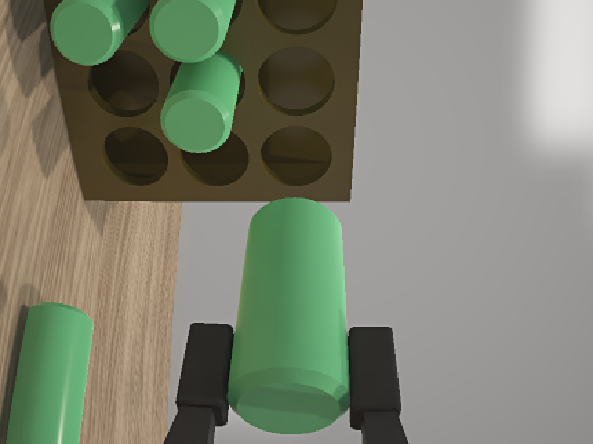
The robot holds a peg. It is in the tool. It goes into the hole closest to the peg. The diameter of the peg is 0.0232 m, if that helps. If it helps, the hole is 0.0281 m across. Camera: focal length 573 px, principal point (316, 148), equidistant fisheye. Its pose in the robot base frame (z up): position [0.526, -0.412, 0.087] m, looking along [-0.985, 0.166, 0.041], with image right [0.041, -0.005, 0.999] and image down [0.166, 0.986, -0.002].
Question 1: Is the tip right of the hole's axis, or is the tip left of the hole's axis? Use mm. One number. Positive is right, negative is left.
-0.7
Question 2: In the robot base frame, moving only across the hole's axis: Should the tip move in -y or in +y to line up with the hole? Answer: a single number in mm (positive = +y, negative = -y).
-3.2
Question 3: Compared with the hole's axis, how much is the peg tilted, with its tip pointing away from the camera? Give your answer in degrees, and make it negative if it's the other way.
-1
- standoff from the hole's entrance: 77.3 mm
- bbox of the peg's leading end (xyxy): [257, 199, 333, 256]
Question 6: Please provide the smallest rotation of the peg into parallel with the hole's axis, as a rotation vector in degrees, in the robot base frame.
[1, -2, -1]
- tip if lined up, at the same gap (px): (298, 218)
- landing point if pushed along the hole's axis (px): (294, 90)
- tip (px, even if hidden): (295, 229)
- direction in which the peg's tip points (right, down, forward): [0.00, -0.54, 0.84]
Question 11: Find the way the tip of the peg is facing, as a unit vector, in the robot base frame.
[-0.92, -0.39, 0.04]
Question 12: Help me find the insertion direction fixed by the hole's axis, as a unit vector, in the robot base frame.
[-0.92, -0.38, 0.00]
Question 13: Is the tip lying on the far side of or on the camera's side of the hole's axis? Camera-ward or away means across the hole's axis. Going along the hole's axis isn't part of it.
far side
